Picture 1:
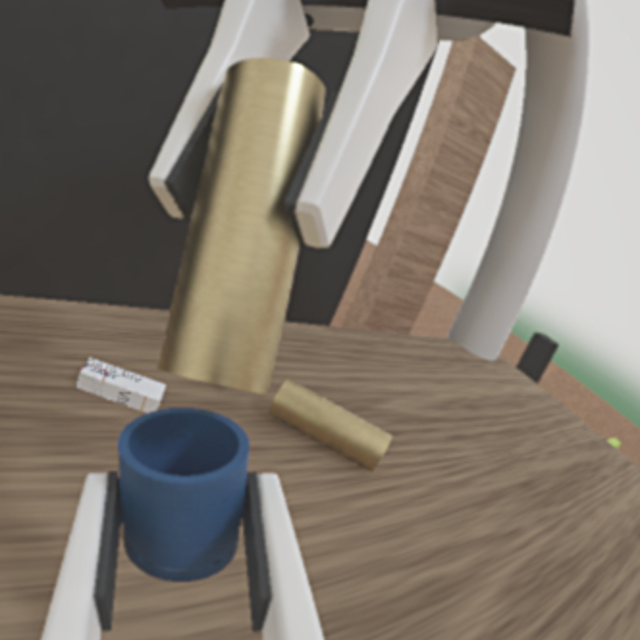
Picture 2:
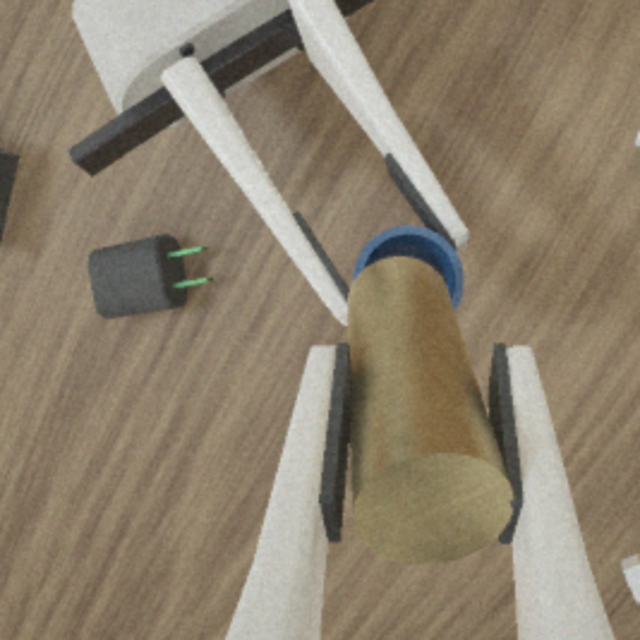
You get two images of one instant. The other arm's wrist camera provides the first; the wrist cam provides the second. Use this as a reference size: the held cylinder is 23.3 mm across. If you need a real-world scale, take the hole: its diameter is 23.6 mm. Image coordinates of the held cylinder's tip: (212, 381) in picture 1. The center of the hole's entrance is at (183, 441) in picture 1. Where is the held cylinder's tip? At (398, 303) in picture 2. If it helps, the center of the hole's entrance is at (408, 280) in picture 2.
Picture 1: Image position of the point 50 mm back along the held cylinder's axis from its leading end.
(261, 154)
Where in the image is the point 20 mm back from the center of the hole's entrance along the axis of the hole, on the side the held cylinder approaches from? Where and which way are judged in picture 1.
(186, 357)
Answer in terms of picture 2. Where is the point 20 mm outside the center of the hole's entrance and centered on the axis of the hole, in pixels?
(411, 275)
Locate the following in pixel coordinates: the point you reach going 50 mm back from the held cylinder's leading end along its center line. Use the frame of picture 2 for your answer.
(421, 438)
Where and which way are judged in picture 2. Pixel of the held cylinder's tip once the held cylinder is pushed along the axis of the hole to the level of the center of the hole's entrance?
(397, 304)
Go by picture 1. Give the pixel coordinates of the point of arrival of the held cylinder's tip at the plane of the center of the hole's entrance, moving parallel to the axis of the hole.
(209, 432)
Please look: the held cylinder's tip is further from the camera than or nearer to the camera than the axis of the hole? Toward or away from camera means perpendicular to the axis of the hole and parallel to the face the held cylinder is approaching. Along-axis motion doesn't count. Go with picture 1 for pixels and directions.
further
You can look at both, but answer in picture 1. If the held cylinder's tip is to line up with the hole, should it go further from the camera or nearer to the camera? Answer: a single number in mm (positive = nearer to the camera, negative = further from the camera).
+3.6
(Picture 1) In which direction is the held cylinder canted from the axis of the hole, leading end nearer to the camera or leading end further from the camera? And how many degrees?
nearer, 26°
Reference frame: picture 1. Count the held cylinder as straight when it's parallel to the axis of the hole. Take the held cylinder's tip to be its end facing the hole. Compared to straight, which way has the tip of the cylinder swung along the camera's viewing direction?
Toward the camera
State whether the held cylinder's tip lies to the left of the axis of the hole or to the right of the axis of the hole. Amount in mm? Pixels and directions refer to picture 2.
left, 2.8 mm
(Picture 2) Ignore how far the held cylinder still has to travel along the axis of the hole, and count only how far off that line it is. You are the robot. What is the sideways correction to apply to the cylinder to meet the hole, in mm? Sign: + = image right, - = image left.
+2.8 mm
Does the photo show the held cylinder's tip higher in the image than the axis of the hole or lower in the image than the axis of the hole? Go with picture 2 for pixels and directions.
lower
